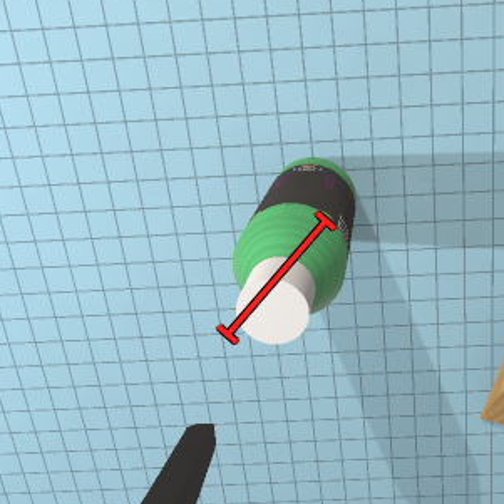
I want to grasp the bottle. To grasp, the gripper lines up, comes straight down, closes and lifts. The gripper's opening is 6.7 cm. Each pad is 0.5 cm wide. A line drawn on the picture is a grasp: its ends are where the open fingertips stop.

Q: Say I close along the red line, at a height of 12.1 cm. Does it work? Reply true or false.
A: true
